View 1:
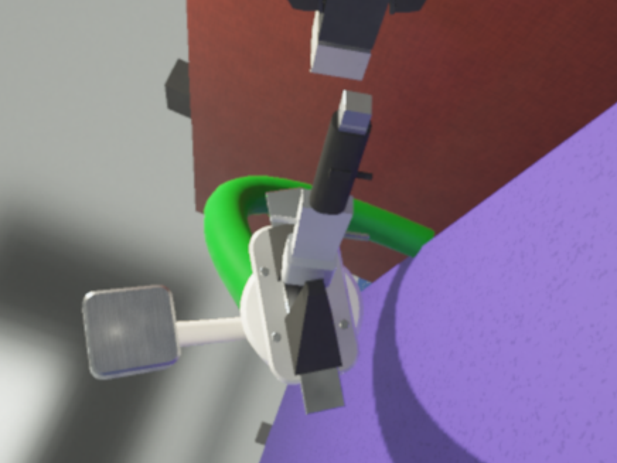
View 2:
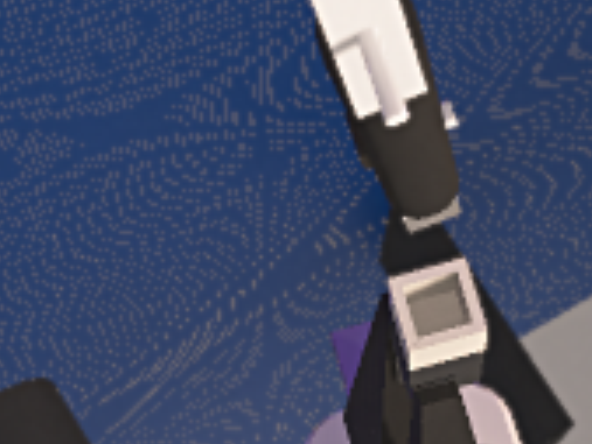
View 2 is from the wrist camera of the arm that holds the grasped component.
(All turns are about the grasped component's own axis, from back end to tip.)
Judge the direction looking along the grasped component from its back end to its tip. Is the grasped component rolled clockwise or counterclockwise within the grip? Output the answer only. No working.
Counterclockwise
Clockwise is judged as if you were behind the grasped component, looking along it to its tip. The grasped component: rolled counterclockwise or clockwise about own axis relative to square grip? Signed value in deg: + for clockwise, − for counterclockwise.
-16
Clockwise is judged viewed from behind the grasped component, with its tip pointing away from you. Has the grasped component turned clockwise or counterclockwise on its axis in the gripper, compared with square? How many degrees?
Counterclockwise, 16 degrees
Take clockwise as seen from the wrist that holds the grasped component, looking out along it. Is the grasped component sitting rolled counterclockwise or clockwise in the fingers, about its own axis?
Counterclockwise
